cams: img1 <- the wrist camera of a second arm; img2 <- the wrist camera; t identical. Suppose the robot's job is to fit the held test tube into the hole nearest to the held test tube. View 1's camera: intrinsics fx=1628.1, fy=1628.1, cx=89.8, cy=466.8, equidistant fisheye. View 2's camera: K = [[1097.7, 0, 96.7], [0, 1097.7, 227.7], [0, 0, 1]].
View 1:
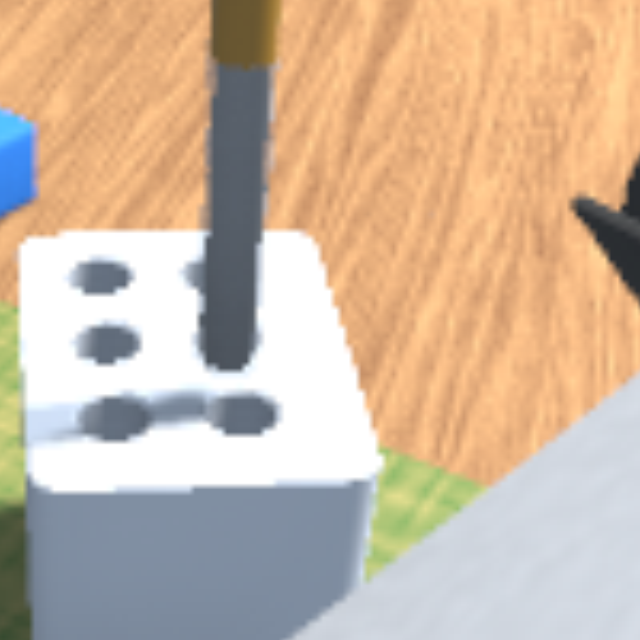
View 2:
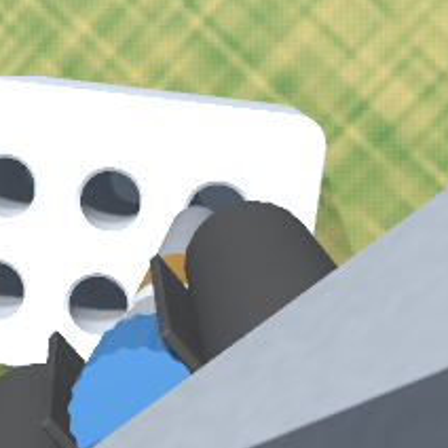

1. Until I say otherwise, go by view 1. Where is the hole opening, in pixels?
(241,410)

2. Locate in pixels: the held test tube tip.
(226,362)

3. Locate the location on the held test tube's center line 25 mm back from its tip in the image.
(234,221)

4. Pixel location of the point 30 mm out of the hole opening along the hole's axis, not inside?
(252,244)

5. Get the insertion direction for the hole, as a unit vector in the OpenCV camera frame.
[0.00, 0.76, 0.64]

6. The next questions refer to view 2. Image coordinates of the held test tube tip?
(196,231)

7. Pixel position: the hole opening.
(217,216)

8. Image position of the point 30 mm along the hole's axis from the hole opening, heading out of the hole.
(212,241)

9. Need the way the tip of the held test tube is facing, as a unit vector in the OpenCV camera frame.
[0.13, -0.14, 0.98]

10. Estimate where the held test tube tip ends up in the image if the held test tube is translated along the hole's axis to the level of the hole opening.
(198,226)

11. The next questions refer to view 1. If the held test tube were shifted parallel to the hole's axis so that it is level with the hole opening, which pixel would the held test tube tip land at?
(224,398)

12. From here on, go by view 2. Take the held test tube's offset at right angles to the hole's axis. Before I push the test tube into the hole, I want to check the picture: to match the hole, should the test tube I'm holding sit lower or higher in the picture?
higher

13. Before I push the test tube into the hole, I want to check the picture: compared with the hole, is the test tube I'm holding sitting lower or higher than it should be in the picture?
lower

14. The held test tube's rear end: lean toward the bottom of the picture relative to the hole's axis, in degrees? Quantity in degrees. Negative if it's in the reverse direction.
0

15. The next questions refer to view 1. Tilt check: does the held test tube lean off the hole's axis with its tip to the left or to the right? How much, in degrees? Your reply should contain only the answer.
0°

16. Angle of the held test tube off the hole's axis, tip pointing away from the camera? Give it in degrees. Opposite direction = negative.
0
